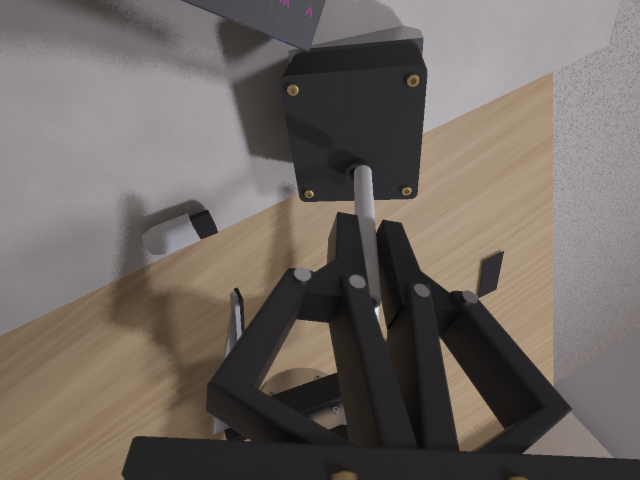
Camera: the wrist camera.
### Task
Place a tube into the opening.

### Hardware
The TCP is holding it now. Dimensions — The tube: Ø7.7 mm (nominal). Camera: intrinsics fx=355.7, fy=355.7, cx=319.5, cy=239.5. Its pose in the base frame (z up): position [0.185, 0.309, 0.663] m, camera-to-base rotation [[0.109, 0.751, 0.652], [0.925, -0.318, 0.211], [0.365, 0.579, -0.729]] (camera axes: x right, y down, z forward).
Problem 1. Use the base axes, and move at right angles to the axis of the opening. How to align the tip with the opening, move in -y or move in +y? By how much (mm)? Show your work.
Move right ≈ -2.3 mm, along [0.08, 0.88, 0.47]
Move away from the camera ≈ 5.1 mm, along [1.00, -0.07, -0.04]
y: -2.3 × 0.88 + 5.1 × -0.07 = -2.4 mm
Final answer: -y, 2.4 mm

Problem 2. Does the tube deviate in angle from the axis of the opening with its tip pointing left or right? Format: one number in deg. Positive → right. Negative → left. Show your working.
Tip at [362, 172]
50 mm back along its center line: [366, 255]
If it were straight, that would be at [359, 249]
The difference has a component of 6.9 px right
At about 2.96 px/mm, that's 6.9 / 2.96 = 2.3 mm
Its tail end leans asin(2.3 / 50) = 3° that way, so its tip points left
Final answer: -3

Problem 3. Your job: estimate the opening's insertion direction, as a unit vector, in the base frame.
[0.00, 0.47, -0.88]

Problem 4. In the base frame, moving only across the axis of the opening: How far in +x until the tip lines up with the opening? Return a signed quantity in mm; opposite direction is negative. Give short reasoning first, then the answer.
Move right ≈ -2.3 mm, along [0.08, 0.88, 0.47]
Move away from the camera ≈ 5.1 mm, along [1.00, -0.07, -0.04]
x: -2.3 × 0.08 + 5.1 × 1.0 = 4.9 mm
Final answer: +4.9

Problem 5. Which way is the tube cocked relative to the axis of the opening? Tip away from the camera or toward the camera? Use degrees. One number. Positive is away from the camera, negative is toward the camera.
-3

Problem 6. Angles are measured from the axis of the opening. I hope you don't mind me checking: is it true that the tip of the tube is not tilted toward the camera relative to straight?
No

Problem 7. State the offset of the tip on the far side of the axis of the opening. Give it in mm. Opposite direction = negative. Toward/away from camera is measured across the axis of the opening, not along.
-5.1

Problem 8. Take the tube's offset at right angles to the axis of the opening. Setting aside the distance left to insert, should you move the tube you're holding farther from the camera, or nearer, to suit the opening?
Farther

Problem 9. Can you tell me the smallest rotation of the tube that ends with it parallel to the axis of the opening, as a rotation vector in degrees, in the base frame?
[2, -3, -1]

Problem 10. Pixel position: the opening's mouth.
[357, 175]

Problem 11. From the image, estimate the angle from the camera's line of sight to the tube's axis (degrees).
34°

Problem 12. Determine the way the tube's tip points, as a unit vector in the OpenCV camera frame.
[0.06, -0.70, 0.71]

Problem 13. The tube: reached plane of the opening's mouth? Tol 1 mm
no

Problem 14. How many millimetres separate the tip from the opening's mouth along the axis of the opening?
5.9 mm

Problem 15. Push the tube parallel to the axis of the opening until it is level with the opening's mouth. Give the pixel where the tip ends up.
[362, 165]
